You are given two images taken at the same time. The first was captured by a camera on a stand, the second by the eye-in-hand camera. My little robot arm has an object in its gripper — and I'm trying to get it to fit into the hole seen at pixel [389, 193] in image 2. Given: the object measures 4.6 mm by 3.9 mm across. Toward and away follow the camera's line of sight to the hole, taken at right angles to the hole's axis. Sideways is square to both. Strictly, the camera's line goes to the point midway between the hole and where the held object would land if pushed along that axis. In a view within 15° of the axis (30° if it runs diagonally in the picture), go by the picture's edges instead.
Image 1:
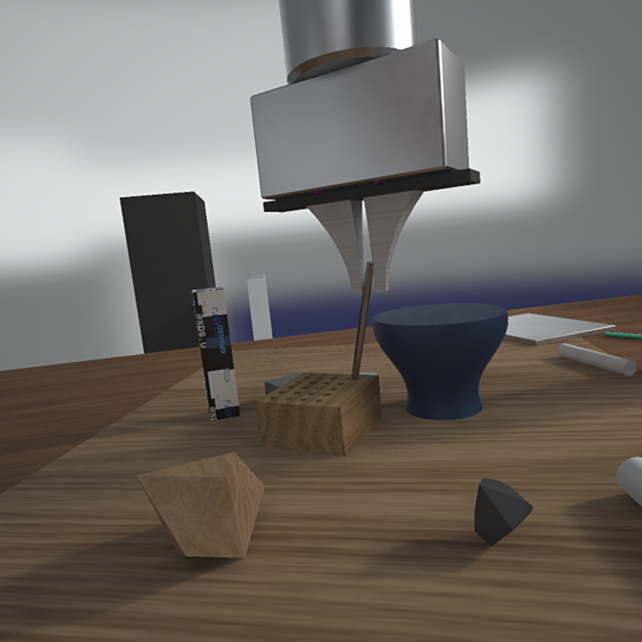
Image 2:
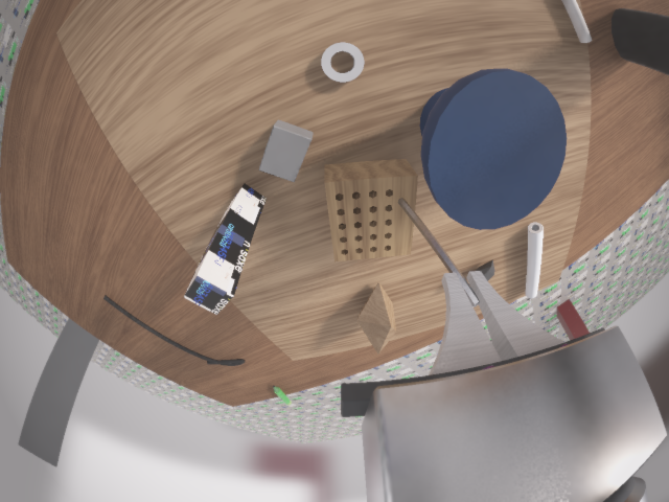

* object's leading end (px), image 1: (354, 378)
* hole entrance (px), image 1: (347, 378)
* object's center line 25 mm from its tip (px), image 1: (359, 342)
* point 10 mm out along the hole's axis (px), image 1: (346, 363)
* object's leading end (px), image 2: (400, 200)
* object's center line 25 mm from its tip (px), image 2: (423, 229)
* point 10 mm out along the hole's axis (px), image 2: (393, 201)
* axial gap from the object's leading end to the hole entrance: 2 mm
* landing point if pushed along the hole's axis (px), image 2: (400, 199)
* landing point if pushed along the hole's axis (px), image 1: (355, 381)

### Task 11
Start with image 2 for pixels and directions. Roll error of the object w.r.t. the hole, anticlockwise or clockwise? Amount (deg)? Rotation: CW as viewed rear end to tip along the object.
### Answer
Can't tell exactly from this view: somewhere between 18° clockwise and 19° anticlockwise. A closer look or another angle would help.

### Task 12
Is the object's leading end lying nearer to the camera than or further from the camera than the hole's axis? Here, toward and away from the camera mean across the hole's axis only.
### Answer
further

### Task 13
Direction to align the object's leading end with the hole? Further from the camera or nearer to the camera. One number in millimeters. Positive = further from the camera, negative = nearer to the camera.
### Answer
-7

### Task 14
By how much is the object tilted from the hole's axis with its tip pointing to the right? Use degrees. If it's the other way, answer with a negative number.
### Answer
-11

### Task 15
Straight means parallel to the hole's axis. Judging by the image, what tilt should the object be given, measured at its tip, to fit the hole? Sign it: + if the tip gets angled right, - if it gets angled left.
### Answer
11°

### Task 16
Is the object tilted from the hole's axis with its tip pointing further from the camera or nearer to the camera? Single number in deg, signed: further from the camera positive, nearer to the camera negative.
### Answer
-17

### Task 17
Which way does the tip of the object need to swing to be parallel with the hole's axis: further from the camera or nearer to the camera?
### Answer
further
